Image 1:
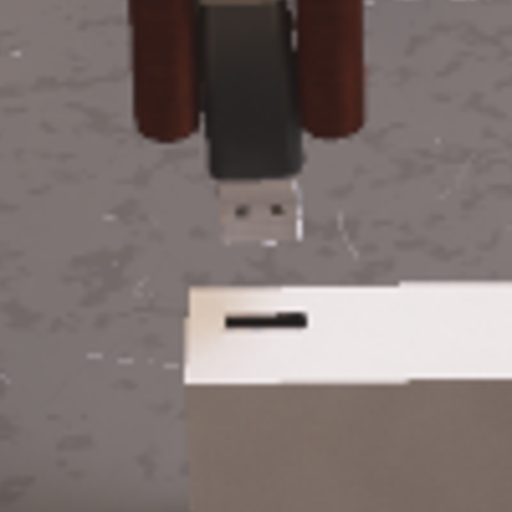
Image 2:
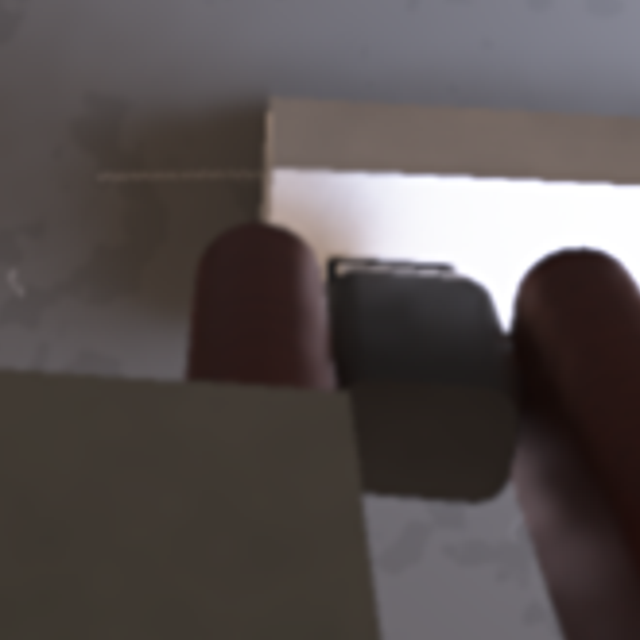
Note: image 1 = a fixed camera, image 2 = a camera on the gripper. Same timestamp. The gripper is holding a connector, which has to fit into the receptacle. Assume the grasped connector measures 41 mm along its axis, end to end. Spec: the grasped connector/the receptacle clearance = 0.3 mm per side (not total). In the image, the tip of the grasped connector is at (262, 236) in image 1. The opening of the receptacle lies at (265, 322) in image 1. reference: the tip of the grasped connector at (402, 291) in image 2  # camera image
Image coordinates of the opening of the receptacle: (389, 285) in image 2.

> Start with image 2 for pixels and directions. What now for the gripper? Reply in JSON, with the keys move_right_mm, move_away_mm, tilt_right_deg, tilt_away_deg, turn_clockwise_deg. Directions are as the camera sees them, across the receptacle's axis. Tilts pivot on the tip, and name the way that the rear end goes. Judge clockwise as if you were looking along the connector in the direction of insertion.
{"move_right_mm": -1.0, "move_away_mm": 2.9, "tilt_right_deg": 2, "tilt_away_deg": 1, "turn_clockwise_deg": -1}
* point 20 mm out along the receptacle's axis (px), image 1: (261, 207)
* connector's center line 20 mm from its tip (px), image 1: (252, 119)
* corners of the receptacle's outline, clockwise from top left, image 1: (224, 314), (305, 313), (305, 329), (224, 331)
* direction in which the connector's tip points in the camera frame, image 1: [0.10, 0.89, 0.44]
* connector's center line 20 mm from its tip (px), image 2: (411, 355)
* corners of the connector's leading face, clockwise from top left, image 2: (337, 262), (471, 272), (465, 320), (333, 310)
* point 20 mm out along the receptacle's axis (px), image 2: (405, 345)
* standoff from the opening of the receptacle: 13.4 mm
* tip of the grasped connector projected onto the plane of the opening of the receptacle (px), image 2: (391, 254)
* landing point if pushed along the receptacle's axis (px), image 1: (265, 312)
